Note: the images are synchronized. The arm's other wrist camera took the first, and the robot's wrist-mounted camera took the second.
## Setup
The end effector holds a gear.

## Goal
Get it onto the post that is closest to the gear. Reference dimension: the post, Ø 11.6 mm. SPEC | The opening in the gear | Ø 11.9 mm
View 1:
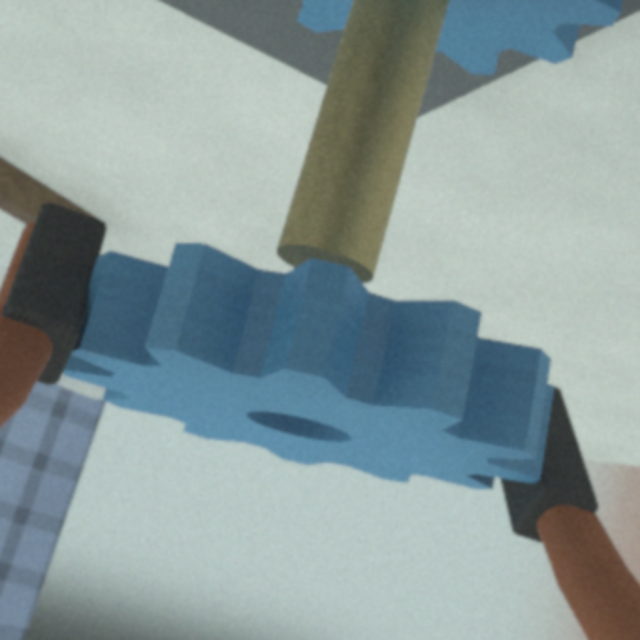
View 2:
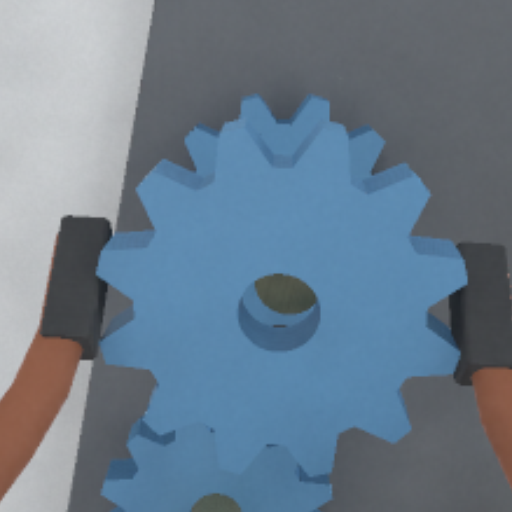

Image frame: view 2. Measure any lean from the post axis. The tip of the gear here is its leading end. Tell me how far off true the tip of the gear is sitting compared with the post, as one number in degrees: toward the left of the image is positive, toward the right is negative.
-2°

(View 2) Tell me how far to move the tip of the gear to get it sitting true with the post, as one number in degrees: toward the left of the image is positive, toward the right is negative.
2°

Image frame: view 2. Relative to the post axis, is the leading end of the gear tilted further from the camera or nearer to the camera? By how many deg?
Nearer, 2°

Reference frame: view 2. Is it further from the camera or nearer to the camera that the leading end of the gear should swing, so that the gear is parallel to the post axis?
Further

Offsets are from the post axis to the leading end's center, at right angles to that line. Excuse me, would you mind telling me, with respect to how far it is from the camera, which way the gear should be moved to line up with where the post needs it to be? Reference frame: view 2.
Farther from the camera
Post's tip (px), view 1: [324, 264]
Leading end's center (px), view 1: [320, 336]
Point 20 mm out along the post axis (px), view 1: [275, 433]
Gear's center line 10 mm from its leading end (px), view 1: [299, 422]
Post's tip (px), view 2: [290, 280]
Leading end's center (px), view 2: [279, 291]
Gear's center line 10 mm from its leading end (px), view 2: [278, 312]
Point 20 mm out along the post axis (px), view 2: [295, 317]
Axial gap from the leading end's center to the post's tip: 8.0 mm
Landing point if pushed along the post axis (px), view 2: [278, 277]
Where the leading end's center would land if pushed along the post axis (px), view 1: [338, 271]

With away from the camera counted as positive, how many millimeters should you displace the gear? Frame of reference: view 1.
-0.9 mm

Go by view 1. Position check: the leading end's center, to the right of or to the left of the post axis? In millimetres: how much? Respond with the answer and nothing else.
Right, 1.8 mm
